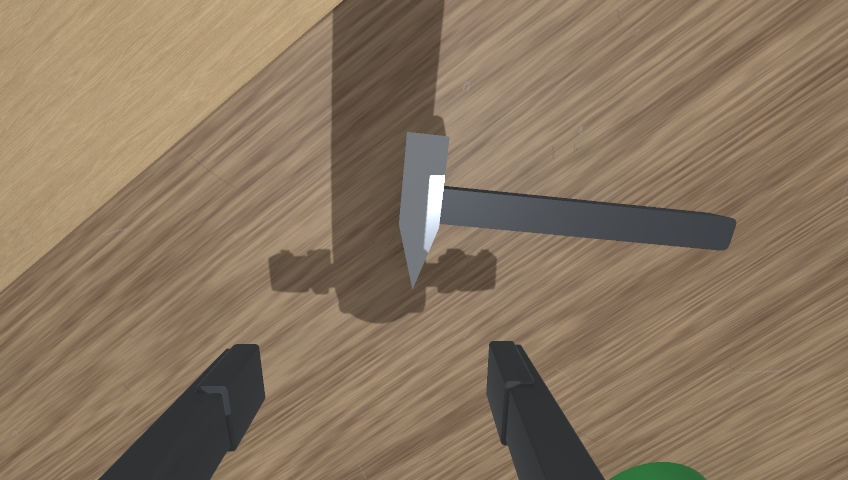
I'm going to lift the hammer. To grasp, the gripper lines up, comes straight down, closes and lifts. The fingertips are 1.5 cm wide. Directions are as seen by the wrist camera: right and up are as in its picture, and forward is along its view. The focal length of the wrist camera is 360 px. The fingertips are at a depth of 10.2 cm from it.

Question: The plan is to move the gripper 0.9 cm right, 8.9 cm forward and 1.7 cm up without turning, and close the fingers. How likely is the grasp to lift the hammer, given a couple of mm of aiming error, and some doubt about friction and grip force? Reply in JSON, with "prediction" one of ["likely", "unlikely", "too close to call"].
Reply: {"prediction": "too close to call"}
